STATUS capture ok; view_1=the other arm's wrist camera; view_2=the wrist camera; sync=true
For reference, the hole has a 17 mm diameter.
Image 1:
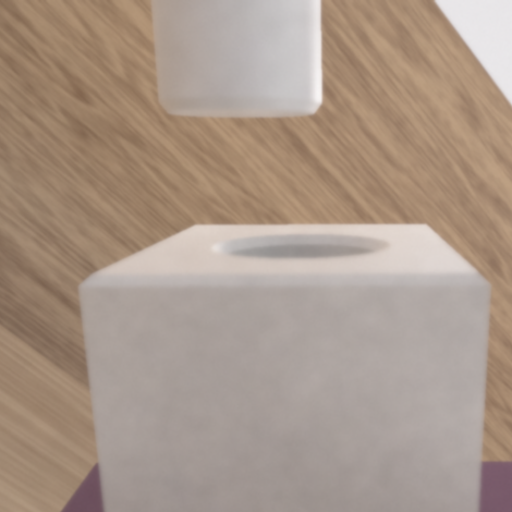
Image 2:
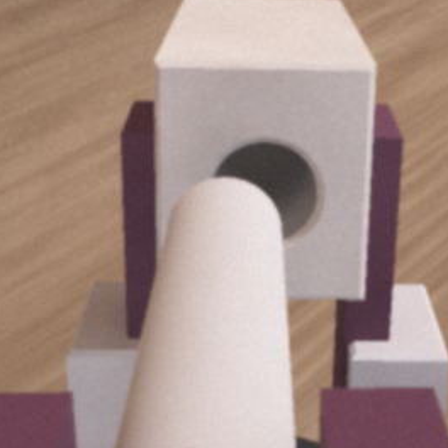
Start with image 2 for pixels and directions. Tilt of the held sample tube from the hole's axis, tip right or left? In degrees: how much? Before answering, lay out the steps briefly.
Tip at (224, 228)
50 mm back along its center line: (209, 412)
If it were straight, that would be at (209, 412)
The difference has a component of 0.0 px right
At about 10.32 px/mm, that's 0.0 / 10.32 = 0.0 mm
Its back end leans asin(0.0 / 50) = 0° that way
Final answer: 0 degrees

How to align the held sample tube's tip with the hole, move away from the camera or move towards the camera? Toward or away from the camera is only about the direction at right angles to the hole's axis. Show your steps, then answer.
Image 2: tip at (224, 228), hole at (264, 195)
Image 1: tip at (242, 113), hole at (302, 244)
Let g be the gap along the axis, d the offset away from image 2's camera, and s the offset to the right in image 2
s ≈ -5.8 mm
In image 2 it looks 4.7 mm out along the axis: 0.33 g + 0.94 d + 0.05 s = 4.7
In image 1 it looks 13.4 mm out along the axis: 0.99 g - 0.14 d - 0.01 s = 13.4
Solving: g = 13.6 mm, d = 0.5 mm
Final answer: Towards

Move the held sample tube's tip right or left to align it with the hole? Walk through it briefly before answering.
Tip at (224, 228), hole at (264, 195)
Gap along the axis ≈ 13.5 mm
Pushed straight in, it lands at (227, 198)
Its miss has a component of 36.8 px left
Scale that way ≈ 6.36 px/mm
Offset = 36.8 / 6.36 = 5.8 mm
Final answer: Right

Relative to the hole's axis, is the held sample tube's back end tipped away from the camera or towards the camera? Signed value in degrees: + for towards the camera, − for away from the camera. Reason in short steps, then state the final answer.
Tip at (224, 228)
50 mm back along its center line: (209, 412)
If it were straight, that would be at (209, 412)
The difference has a component of 0.0 px away from the camera
At about 9.07 px/mm, that's 0.0 / 9.07 = 0.0 mm
Its back end leans asin(0.0 / 50) = 0° that way
Final answer: 0
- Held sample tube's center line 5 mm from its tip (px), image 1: (239, 61)
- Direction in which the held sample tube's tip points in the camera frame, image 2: [-0.01, -0.29, 0.96]
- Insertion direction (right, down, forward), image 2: [-0.01, -0.29, 0.96]
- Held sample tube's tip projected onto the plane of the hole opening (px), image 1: (248, 245)
